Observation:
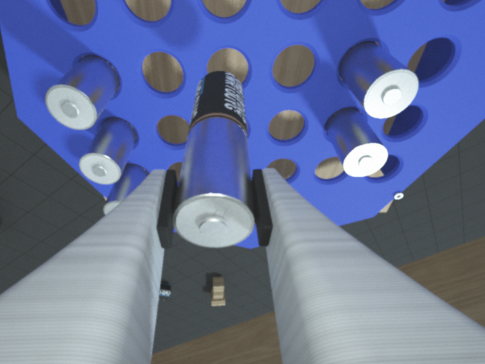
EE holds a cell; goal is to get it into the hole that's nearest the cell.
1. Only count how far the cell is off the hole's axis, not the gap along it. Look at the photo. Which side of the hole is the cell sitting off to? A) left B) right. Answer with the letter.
A
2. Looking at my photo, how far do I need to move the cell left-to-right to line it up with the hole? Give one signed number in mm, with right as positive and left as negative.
+2.9 mm
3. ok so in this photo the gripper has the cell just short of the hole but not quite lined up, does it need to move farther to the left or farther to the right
farther to the right
